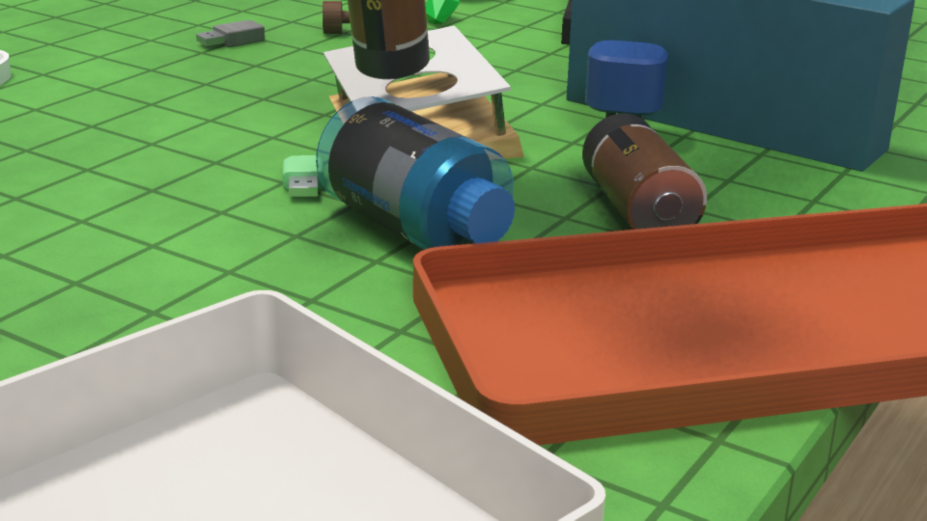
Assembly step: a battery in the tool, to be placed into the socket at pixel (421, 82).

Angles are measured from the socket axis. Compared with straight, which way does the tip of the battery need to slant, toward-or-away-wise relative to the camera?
Toward the camera

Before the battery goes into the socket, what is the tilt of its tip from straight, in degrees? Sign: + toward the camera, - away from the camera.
-10.3°

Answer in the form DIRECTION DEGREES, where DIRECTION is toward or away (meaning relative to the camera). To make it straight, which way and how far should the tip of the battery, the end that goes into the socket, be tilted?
toward 10.3

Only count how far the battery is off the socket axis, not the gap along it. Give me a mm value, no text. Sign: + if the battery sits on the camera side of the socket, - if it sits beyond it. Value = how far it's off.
18

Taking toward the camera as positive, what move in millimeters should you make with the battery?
-18 mm

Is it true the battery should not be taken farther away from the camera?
No

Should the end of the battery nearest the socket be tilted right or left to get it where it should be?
right

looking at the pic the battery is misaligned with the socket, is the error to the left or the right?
to the left
